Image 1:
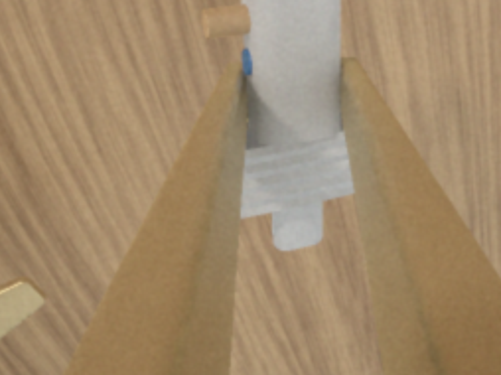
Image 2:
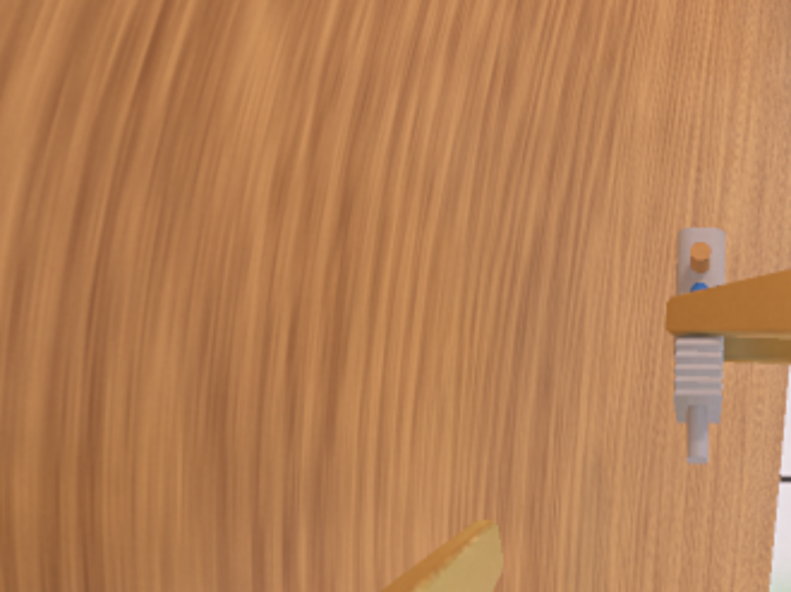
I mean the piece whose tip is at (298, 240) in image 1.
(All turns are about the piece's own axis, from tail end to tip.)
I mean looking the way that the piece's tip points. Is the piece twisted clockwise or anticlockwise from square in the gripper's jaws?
Anticlockwise
